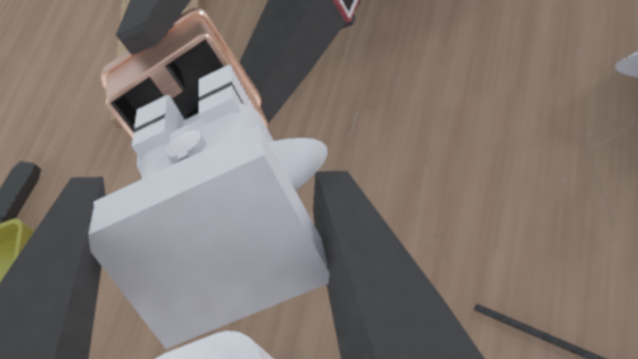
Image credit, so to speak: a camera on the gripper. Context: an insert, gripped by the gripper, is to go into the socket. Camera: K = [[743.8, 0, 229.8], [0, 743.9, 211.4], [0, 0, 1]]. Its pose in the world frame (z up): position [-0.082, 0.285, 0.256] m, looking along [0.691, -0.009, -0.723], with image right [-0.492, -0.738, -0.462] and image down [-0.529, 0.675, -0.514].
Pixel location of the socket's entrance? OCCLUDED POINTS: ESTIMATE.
(189, 115)
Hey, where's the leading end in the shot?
(207, 126)
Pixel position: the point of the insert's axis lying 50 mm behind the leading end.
(210, 235)
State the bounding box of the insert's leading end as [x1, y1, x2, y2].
[146, 66, 266, 181]
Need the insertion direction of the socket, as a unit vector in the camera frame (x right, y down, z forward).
[-0.14, -0.48, 0.86]
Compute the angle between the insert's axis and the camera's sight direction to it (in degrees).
27.1 degrees
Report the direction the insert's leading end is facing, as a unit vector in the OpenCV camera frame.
[-0.04, -0.55, 0.83]
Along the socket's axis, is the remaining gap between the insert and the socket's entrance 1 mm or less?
No
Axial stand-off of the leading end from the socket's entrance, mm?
11.3 mm
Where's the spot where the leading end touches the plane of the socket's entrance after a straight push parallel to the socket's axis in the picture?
(202, 111)
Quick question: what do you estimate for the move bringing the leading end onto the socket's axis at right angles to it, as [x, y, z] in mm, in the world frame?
[1.3, 3.6, 1.1]
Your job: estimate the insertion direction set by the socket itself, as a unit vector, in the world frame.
[0.92, -0.23, -0.31]
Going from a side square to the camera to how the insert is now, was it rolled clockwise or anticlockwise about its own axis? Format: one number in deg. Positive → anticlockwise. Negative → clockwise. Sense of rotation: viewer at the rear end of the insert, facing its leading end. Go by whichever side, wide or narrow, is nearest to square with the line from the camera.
26.6
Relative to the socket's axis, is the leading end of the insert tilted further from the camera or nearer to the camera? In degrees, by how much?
Nearer, 3.1 degrees
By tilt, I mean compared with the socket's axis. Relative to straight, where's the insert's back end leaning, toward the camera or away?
It's leaning away from the camera.
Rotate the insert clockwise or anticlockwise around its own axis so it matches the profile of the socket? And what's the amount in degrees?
Anticlockwise, 4.9 degrees
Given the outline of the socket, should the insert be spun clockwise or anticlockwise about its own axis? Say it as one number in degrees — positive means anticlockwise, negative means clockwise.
4.9
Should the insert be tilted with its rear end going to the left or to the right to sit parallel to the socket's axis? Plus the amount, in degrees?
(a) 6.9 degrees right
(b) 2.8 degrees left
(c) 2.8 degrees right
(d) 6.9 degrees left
a
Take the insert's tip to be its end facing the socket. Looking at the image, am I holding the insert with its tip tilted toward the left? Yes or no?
No
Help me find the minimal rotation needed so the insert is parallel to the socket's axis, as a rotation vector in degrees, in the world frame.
[2, 0, 7]
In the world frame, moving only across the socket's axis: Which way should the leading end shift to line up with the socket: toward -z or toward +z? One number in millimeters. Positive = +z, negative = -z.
1.1
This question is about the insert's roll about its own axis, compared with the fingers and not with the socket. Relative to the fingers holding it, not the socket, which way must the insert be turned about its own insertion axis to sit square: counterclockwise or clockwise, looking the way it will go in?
Clockwise
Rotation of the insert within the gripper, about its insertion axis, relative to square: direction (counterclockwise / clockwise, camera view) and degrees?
counterclockwise, 26.4°
